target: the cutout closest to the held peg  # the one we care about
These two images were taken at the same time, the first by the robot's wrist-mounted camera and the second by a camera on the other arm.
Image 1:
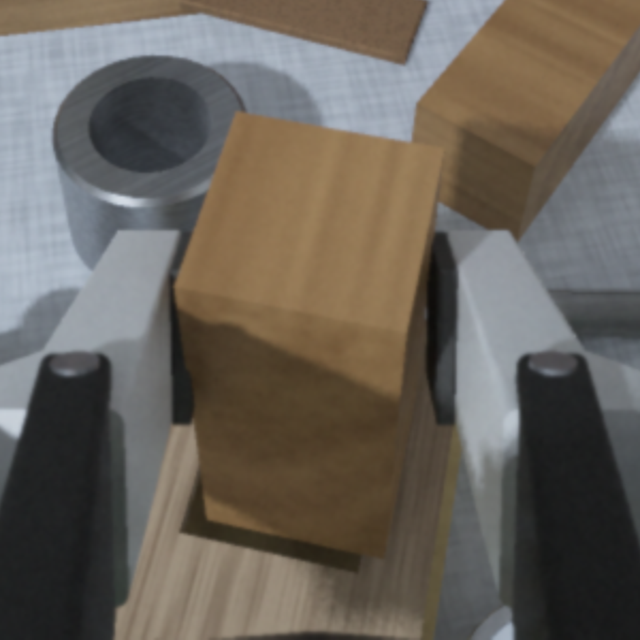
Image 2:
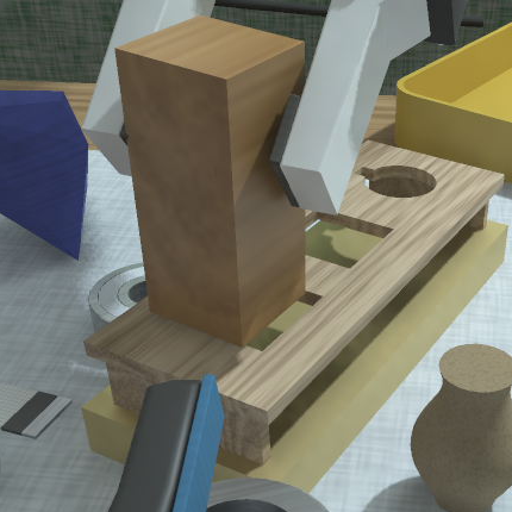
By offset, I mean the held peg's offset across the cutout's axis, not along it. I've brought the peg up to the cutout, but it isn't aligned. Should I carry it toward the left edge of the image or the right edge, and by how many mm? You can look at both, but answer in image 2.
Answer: The right edge, 4.1 mm
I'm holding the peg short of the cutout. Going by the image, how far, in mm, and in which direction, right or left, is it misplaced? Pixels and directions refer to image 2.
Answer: 4.1 mm, left
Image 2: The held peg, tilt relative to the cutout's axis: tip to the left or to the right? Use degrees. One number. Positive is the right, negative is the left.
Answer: -1.0
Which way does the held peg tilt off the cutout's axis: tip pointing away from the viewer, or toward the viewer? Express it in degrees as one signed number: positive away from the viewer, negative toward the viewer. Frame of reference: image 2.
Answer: +1.3
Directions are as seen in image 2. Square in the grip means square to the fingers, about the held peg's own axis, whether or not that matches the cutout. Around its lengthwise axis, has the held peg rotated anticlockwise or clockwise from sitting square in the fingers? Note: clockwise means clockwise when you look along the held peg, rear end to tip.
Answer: clockwise
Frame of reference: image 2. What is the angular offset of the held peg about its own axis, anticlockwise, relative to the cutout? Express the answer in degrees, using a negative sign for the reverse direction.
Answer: -0.7
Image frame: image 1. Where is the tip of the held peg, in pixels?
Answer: (314, 455)
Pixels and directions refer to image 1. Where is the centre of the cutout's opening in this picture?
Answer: (288, 467)
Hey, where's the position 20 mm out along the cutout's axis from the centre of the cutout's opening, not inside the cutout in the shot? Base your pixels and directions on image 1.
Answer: (290, 405)
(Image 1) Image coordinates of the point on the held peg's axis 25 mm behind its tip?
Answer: (315, 373)
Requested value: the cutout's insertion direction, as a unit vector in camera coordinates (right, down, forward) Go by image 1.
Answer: [-0.03, 0.67, 0.74]
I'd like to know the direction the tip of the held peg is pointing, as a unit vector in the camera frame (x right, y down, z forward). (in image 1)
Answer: [0.00, 0.68, 0.73]
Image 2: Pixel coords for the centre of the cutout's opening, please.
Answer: (247, 306)
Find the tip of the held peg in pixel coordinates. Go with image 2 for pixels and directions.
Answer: (229, 302)
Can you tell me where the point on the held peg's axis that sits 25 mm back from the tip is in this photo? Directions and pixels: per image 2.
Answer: (223, 210)
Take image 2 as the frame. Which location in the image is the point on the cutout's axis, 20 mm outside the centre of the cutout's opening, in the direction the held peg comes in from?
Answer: (242, 234)
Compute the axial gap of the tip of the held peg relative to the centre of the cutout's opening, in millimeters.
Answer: 1.4
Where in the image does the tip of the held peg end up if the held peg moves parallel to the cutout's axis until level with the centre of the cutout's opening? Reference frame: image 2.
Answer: (230, 306)
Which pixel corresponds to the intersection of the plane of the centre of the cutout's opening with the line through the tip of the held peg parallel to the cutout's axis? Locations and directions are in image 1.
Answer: (314, 459)
